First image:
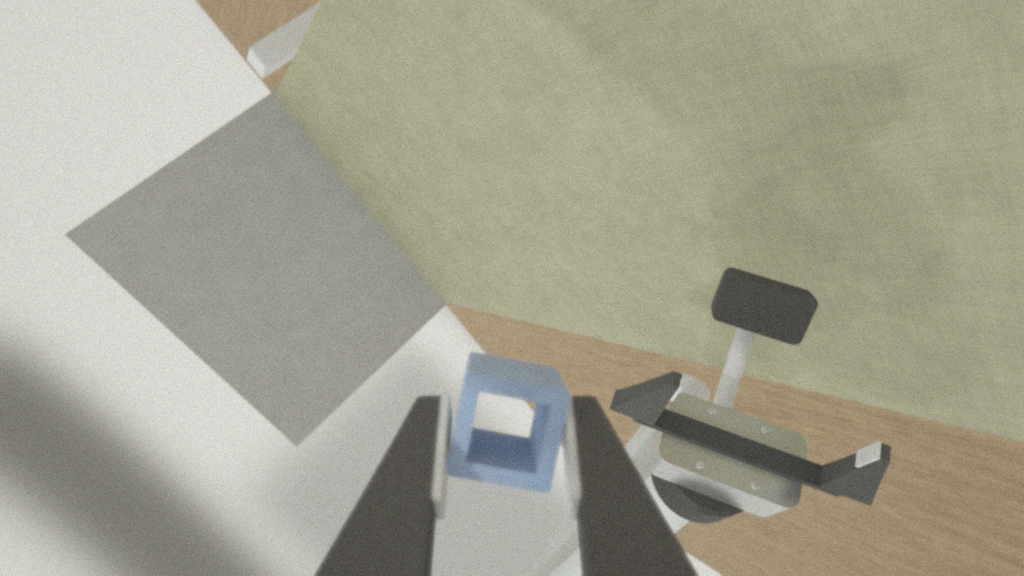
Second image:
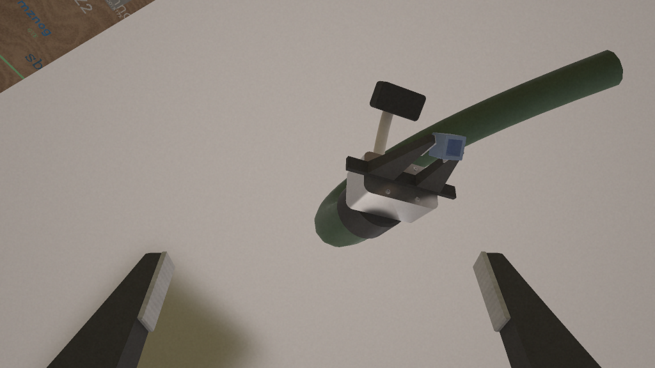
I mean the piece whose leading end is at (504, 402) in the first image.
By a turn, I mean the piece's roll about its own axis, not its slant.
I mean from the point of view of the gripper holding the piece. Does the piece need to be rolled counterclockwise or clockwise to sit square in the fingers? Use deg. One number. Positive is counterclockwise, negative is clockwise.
+11
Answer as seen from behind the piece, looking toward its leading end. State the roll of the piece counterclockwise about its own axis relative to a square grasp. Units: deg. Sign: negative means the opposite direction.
-11
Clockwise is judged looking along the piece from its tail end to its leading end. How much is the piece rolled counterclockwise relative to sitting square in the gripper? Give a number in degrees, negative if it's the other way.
-11
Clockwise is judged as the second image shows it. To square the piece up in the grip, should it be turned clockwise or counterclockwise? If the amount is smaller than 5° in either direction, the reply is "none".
Clockwise
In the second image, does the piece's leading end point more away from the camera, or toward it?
Toward
